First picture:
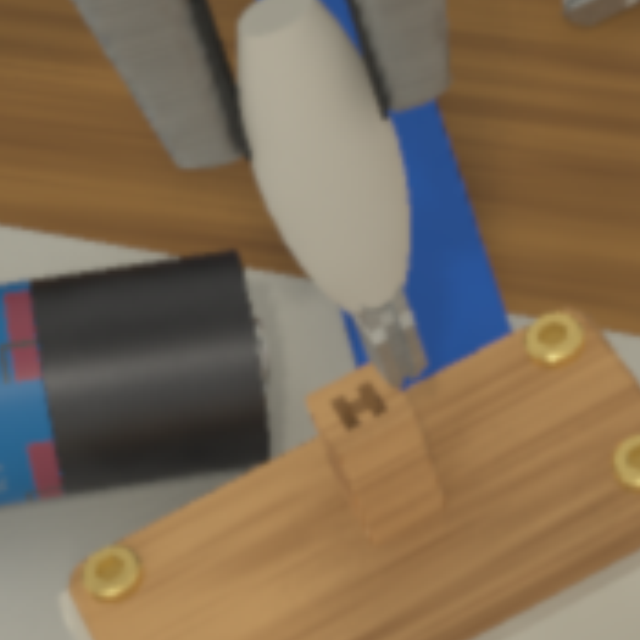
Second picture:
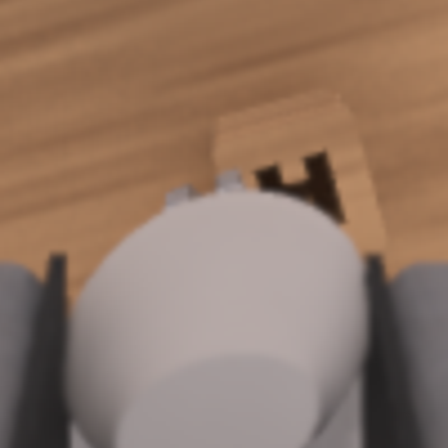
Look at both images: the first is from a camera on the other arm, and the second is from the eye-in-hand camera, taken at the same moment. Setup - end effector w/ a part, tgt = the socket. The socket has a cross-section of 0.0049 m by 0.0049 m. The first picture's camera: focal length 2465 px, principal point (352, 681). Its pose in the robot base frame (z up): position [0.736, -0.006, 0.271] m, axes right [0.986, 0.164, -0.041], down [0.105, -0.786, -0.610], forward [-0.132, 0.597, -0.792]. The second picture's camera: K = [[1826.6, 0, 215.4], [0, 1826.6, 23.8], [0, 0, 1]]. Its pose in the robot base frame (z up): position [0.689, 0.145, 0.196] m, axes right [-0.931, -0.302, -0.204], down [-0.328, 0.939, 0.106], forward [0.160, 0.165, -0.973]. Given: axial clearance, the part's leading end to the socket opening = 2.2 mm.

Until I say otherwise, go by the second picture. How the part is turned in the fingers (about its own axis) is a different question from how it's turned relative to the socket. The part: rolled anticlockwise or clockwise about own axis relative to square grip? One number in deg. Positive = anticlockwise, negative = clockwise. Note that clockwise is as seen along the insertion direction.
+19

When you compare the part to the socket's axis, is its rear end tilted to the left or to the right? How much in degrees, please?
0 deg
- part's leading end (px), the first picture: (403, 375)
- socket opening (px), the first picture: (358, 405)
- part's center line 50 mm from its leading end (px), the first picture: (280, 25)
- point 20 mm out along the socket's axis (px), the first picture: (312, 282)
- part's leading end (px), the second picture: (215, 209)
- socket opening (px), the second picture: (300, 196)
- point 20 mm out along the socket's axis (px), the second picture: (317, 251)
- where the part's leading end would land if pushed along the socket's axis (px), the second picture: (215, 204)
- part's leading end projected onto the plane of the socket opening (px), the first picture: (407, 388)

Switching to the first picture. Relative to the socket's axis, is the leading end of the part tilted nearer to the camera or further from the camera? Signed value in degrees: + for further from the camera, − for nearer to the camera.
0

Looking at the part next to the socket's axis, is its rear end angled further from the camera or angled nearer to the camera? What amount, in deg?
0 deg
